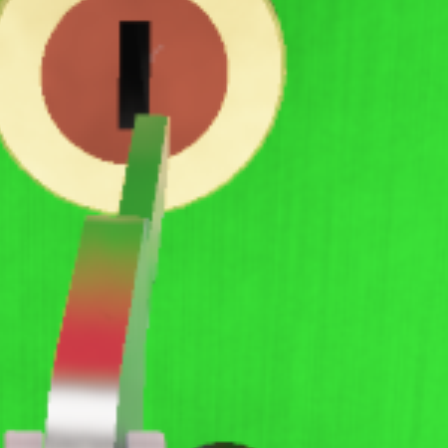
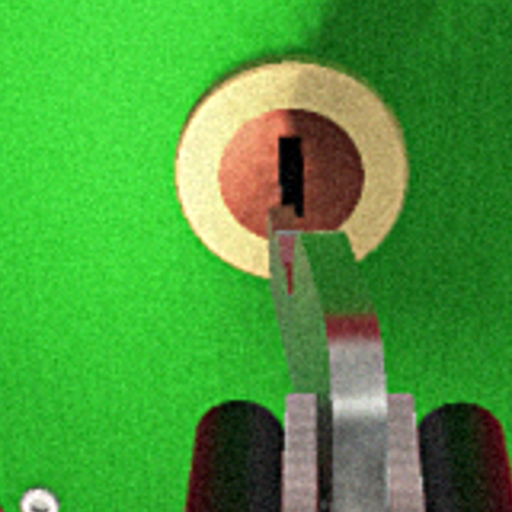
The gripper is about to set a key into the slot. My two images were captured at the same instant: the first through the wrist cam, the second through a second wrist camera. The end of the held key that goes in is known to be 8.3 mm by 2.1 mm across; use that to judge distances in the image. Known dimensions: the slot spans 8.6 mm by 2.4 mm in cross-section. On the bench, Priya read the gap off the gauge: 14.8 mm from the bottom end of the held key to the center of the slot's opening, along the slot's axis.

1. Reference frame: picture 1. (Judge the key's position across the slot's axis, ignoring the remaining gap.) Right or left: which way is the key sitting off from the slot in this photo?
right

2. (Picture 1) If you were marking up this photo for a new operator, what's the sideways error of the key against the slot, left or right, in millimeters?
Right, 0.7 mm

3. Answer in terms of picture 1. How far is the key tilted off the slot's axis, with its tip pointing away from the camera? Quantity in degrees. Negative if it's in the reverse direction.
-5

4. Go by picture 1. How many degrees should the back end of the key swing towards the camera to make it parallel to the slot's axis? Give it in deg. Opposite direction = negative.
5

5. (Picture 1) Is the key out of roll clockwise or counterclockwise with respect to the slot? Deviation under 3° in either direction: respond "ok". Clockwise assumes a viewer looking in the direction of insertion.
ok

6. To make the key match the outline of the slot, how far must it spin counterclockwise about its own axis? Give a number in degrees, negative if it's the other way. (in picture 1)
1

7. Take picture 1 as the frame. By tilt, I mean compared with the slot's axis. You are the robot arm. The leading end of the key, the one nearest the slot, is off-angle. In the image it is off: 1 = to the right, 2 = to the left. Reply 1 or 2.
1

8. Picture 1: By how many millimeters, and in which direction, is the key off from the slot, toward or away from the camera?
1.1 mm away from the camera

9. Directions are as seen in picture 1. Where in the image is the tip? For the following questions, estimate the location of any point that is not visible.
(153, 153)

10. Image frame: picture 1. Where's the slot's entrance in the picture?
(134, 75)

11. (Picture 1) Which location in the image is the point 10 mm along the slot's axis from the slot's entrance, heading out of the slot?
(139, 117)

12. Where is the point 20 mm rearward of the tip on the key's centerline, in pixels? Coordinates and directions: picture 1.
(130, 289)

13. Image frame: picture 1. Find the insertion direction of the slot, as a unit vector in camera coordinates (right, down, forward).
[0.02, -0.45, 0.89]

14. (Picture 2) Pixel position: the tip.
(279, 232)

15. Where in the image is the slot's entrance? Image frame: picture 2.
(291, 177)

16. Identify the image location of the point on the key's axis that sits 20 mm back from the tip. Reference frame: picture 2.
(301, 316)

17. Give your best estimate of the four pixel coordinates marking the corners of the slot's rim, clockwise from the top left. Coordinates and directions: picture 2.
(278, 136), (303, 136), (303, 217), (279, 217)

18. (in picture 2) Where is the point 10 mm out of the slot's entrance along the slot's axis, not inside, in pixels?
(289, 220)

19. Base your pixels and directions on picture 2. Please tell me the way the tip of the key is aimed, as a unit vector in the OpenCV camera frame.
[-0.09, -0.41, 0.91]

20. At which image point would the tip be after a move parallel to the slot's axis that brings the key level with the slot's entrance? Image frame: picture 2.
(282, 168)

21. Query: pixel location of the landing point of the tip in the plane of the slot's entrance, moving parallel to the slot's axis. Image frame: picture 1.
(144, 88)

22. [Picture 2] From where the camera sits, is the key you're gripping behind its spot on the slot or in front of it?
In front

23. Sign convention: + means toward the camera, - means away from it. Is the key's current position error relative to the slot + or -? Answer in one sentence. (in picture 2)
The error is +.
